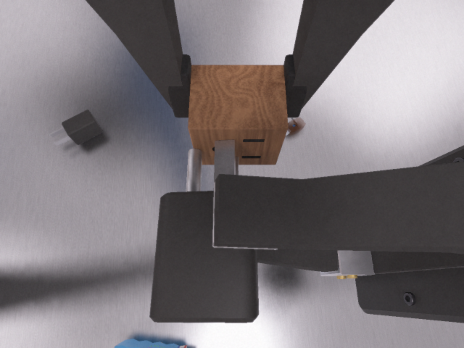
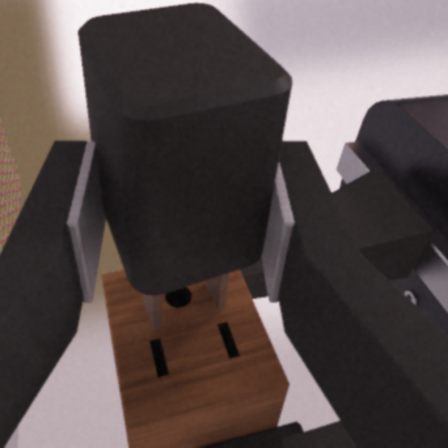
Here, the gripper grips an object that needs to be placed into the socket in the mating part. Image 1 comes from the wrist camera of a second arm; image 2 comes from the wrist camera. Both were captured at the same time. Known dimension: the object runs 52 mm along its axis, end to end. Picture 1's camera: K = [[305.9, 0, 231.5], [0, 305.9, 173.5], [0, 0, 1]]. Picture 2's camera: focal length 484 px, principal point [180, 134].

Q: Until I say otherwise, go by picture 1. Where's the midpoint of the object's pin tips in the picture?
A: [212, 149]
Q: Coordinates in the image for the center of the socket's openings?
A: [237, 149]
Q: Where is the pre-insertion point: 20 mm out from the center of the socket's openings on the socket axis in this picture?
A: [237, 206]
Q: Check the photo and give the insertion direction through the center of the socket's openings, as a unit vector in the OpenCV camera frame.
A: [0.00, -0.93, 0.37]
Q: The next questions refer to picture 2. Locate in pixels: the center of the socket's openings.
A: [186, 322]
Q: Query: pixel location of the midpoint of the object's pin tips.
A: [174, 284]
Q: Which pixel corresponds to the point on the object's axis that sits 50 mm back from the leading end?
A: [176, 59]
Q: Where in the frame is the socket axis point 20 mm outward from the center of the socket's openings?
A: [188, 252]
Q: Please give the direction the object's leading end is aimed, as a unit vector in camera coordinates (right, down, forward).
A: [-0.01, 0.80, 0.60]
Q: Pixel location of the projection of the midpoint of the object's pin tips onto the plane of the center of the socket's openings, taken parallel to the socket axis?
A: [174, 284]
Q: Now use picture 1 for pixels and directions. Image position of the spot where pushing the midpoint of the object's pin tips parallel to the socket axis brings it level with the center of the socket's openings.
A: [212, 149]
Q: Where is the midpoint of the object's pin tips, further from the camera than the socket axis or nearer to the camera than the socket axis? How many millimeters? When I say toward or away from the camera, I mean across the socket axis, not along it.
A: further, 0.3 mm
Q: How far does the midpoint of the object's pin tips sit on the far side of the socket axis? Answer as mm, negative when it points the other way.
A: 0.3
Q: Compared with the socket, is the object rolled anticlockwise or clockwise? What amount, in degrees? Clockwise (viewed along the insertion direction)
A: anticlockwise, 6 degrees
